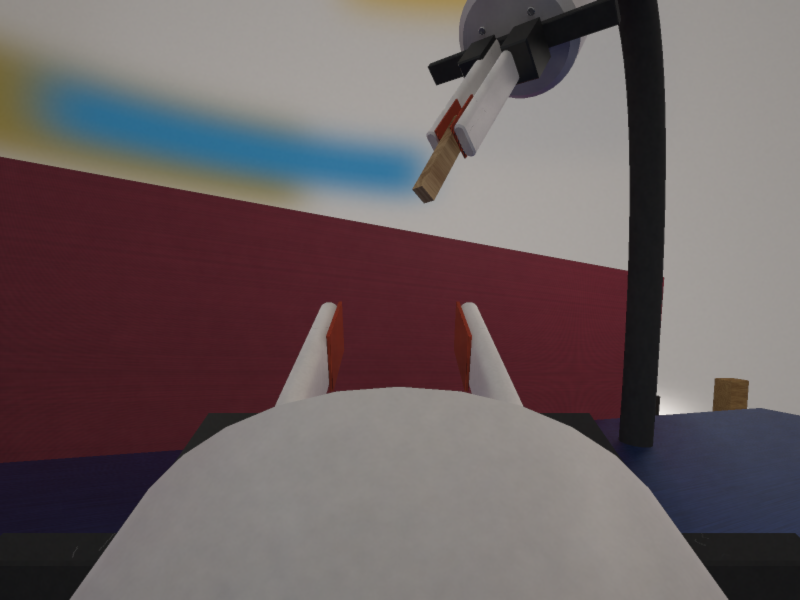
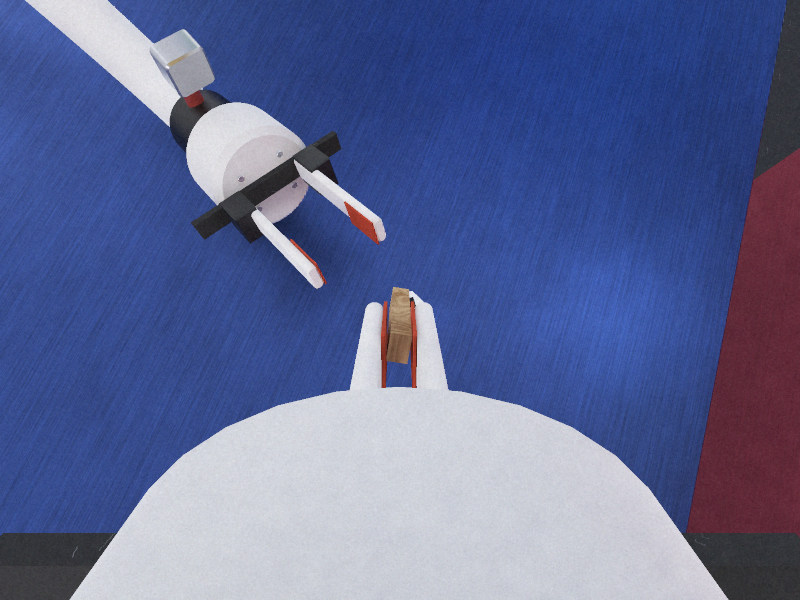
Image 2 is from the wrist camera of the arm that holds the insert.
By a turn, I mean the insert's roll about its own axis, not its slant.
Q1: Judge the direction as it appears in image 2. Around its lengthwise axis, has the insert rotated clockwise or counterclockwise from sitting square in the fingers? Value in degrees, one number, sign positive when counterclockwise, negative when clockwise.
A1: -9
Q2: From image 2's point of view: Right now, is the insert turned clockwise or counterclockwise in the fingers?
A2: Clockwise
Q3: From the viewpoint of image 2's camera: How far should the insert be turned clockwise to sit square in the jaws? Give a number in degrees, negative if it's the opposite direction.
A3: -9
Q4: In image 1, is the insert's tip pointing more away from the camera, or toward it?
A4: Toward
